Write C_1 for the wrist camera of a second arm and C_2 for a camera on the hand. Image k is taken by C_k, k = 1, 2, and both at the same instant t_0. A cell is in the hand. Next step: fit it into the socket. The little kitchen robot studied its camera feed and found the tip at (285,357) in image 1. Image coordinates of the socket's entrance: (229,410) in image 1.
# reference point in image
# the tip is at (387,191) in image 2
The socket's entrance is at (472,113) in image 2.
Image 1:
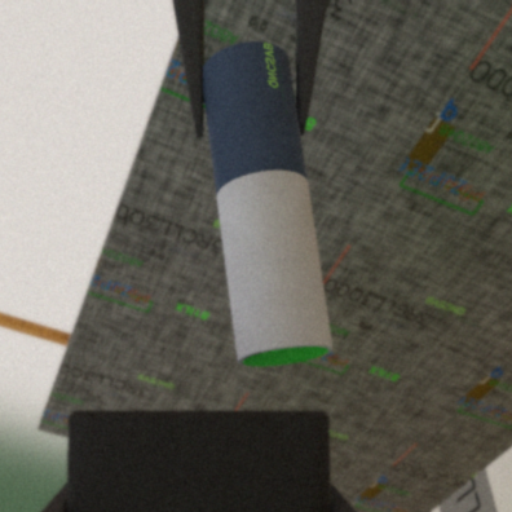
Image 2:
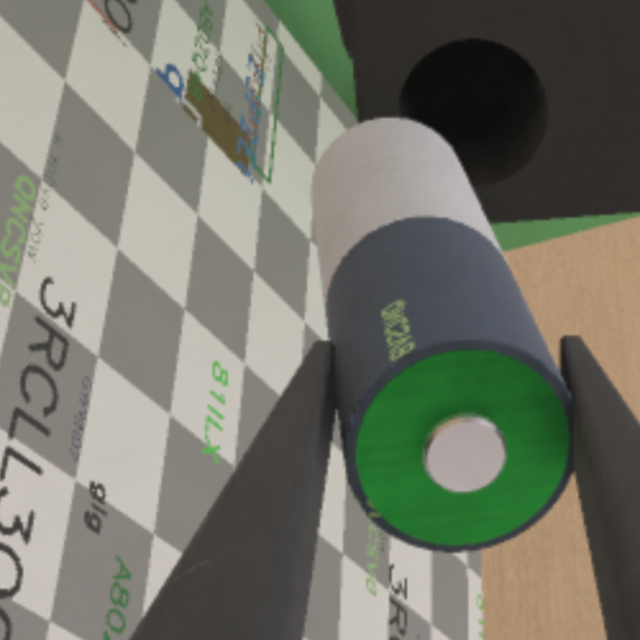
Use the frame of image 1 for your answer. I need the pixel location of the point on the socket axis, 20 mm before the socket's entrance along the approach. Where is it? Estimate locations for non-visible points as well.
(229,315)
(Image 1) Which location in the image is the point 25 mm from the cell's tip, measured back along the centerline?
(270,249)
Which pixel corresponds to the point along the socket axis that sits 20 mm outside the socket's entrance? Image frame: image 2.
(477,139)
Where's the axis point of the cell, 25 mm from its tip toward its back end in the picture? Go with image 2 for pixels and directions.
(407,259)
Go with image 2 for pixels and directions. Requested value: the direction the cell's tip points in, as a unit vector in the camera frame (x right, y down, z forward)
[-0.12, -0.25, 0.96]
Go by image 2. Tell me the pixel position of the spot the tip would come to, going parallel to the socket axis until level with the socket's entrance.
(390,172)
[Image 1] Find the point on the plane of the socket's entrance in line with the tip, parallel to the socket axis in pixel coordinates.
(285,410)
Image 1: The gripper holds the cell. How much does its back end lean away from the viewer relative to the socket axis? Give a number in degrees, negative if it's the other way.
6
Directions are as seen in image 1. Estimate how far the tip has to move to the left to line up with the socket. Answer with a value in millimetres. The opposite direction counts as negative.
11.9
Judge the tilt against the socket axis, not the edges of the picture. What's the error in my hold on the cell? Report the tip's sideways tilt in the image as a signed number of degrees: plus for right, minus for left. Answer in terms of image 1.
7°
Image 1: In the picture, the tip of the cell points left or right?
right
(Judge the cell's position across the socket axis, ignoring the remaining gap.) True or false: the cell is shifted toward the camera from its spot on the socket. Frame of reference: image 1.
False
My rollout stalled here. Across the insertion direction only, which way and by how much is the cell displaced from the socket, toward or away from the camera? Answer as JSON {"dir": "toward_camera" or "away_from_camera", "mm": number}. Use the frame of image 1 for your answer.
{"dir": "away_from_camera", "mm": 8.8}
